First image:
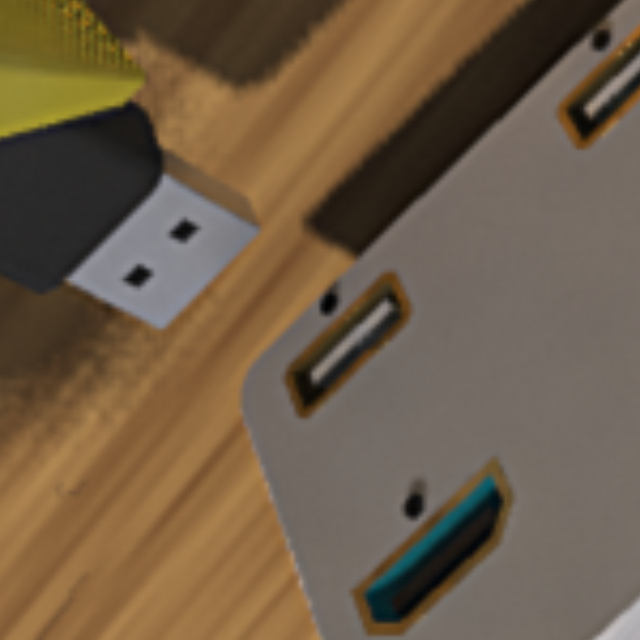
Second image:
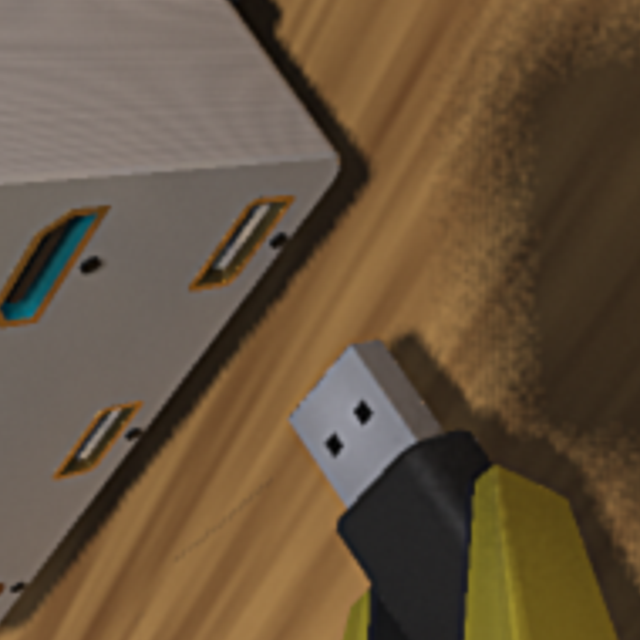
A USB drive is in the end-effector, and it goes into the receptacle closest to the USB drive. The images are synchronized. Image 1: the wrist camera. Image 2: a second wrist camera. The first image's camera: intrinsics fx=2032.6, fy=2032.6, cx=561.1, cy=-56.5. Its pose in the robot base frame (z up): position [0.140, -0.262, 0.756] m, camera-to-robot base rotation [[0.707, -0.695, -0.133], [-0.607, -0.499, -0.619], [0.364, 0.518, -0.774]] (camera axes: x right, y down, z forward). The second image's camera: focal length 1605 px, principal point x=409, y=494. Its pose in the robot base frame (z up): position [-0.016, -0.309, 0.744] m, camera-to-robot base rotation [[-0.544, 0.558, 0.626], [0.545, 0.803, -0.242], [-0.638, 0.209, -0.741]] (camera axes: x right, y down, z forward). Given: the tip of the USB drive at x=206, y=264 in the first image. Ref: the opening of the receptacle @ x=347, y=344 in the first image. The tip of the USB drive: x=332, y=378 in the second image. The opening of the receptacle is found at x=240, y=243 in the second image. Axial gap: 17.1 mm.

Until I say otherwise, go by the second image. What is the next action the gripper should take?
It's lined up and straight, so slide it straight in.

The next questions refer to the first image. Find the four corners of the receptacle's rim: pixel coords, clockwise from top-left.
x=290, y=373, x=388, y=278, x=405, y=315, x=305, y=411

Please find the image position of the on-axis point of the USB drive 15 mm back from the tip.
x=66, y=186

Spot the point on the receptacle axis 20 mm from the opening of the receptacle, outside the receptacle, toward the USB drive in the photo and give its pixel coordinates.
x=180, y=251

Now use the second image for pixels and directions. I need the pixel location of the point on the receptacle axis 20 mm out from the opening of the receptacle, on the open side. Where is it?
x=348, y=402

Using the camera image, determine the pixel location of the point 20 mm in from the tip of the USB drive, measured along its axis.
x=445, y=545

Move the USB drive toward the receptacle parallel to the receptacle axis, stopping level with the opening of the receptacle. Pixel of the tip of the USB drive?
x=241, y=244

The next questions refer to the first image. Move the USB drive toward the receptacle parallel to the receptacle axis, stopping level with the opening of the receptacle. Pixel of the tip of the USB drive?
x=347, y=343
